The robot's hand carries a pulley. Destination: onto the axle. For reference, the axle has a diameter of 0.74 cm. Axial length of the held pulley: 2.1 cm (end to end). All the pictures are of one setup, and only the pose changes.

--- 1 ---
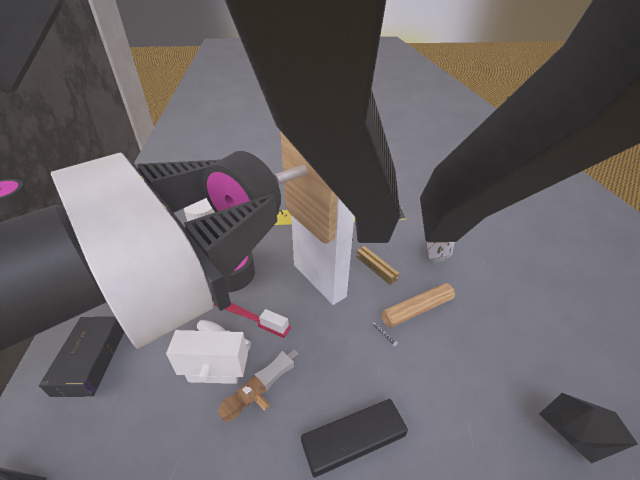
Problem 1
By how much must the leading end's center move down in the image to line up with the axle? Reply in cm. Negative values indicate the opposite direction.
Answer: 0.18
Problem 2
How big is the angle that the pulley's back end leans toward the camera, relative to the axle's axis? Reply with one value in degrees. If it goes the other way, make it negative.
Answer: 16
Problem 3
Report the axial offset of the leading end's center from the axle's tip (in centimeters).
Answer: 1.57 cm

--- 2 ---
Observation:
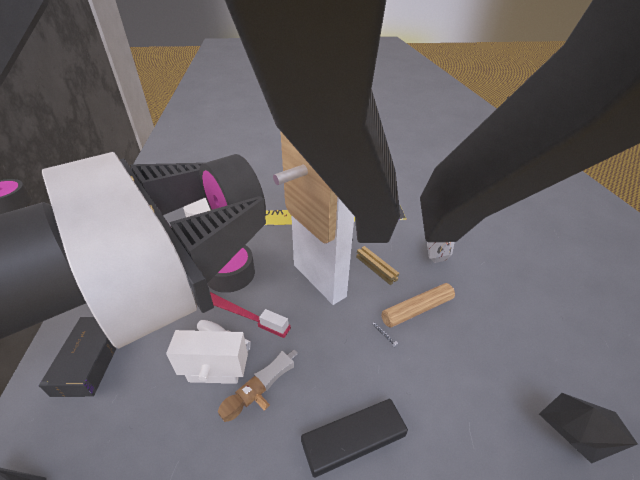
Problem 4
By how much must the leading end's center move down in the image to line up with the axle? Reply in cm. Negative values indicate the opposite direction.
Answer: 0.00
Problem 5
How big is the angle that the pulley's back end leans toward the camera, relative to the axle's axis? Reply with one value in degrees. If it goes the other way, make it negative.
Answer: 0
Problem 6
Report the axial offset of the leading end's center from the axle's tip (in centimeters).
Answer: 2.05 cm

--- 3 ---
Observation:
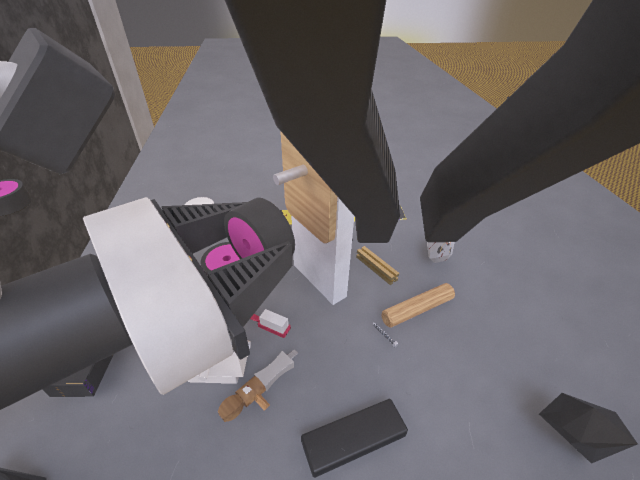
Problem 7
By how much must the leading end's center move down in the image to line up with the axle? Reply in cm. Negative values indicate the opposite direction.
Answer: -2.90
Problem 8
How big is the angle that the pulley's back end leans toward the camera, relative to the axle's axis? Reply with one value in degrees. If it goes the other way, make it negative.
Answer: 9
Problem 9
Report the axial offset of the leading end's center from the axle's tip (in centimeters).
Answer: 1.32 cm

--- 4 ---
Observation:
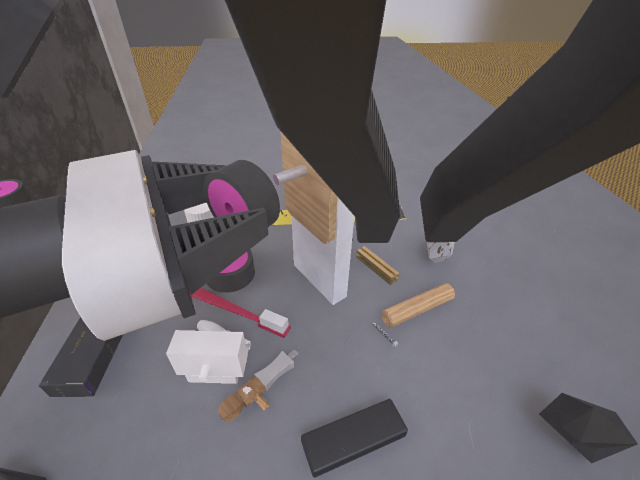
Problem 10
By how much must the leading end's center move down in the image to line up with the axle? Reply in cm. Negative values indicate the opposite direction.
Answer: -0.35
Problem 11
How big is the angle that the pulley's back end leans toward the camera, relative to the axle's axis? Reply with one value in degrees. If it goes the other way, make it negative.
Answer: 14
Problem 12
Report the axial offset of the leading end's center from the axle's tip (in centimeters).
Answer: 1.65 cm

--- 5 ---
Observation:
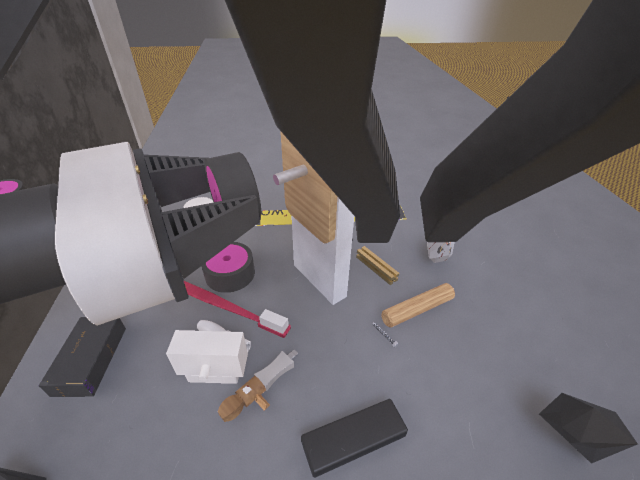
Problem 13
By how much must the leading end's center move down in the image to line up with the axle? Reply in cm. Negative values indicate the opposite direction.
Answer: 0.11
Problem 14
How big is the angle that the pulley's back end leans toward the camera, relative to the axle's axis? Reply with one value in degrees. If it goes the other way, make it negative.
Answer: -8
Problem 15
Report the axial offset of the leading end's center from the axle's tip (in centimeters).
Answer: 1.78 cm

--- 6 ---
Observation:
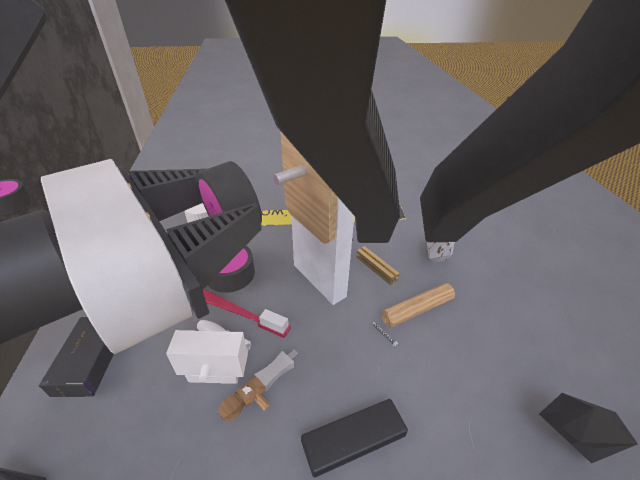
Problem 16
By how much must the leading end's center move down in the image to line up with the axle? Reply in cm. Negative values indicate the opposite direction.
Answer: -0.26
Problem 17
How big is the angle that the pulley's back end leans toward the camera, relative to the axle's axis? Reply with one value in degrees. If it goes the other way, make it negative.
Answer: -2
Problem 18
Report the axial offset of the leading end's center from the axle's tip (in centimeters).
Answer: 2.28 cm

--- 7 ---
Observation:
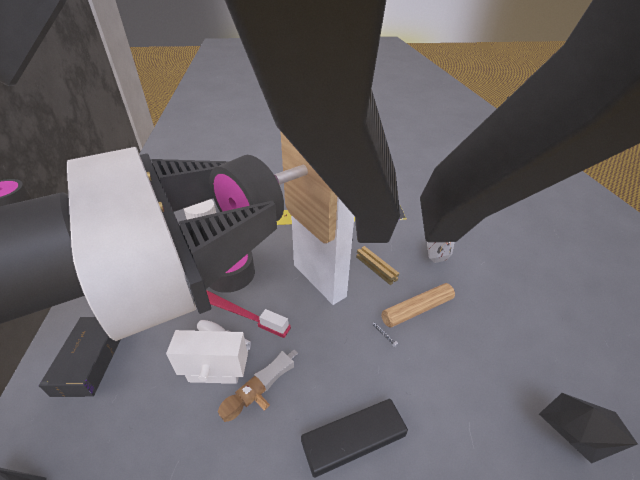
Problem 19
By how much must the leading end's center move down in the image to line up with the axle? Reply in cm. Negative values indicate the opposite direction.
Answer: -0.23
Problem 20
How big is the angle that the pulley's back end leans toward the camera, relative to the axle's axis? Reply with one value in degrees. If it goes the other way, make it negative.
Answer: 9
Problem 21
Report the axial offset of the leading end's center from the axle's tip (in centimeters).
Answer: 1.39 cm

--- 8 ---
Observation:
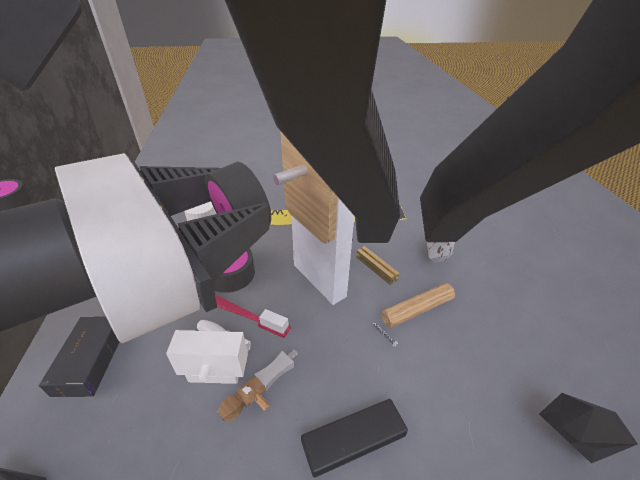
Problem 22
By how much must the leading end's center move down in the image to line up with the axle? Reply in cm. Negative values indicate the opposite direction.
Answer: -0.40
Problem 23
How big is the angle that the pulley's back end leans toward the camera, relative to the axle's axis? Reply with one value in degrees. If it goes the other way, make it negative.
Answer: -1
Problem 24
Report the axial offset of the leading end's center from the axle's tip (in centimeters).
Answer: 1.69 cm
